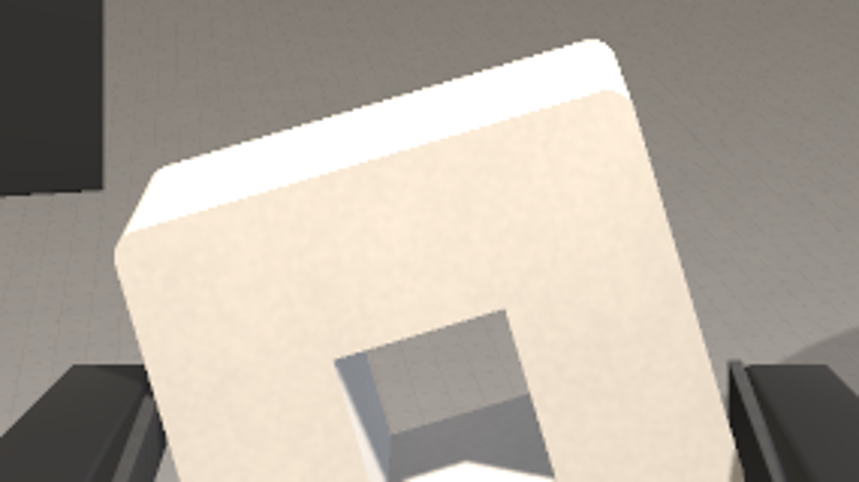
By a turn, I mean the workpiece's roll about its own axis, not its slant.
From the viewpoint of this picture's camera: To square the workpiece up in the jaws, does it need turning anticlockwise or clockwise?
clockwise
